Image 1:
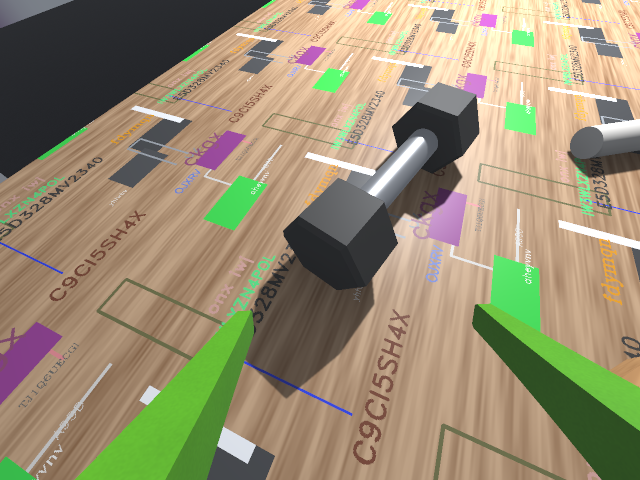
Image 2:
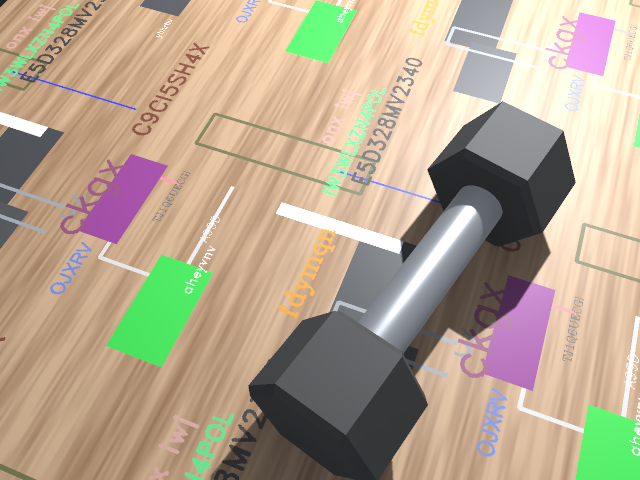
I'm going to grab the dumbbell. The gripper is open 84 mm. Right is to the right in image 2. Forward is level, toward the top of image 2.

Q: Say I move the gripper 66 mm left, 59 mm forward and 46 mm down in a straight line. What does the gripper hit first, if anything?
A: The dumbbell
